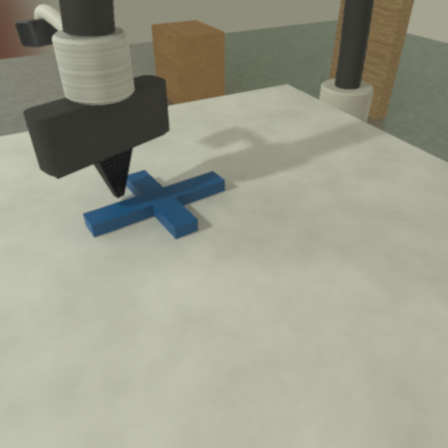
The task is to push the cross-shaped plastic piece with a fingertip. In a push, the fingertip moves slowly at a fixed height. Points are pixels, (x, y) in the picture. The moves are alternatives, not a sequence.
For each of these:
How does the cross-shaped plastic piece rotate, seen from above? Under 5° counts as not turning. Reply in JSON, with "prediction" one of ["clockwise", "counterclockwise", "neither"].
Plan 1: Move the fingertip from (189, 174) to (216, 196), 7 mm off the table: {"prediction": "clockwise"}
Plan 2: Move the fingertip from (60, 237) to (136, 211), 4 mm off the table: {"prediction": "neither"}
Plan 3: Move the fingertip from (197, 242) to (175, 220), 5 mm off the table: {"prediction": "neither"}
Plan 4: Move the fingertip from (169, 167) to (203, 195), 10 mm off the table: {"prediction": "clockwise"}
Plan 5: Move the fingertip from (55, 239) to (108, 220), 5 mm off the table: {"prediction": "neither"}
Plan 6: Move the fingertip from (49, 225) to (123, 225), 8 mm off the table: {"prediction": "counterclockwise"}
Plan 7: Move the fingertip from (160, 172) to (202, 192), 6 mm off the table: {"prediction": "clockwise"}
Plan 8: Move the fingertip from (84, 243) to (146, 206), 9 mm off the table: {"prediction": "clockwise"}
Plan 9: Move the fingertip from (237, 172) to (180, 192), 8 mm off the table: {"prediction": "neither"}
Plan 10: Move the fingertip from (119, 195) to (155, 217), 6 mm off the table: {"prediction": "counterclockwise"}
